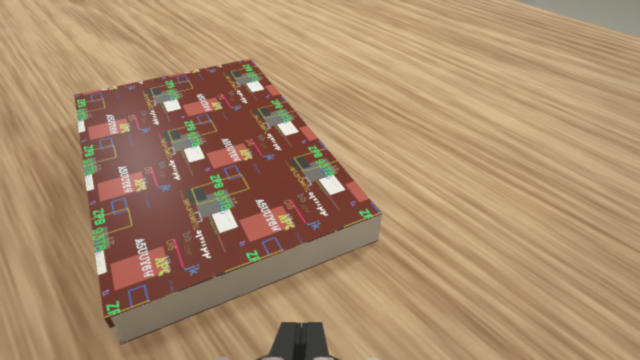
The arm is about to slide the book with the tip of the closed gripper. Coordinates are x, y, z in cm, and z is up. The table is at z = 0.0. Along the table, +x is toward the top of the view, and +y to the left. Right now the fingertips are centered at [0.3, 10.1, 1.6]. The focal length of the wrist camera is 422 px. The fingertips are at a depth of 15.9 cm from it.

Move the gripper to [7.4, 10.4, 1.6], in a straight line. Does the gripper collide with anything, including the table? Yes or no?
Yes

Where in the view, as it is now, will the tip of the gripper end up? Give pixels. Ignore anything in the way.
[300, 214]
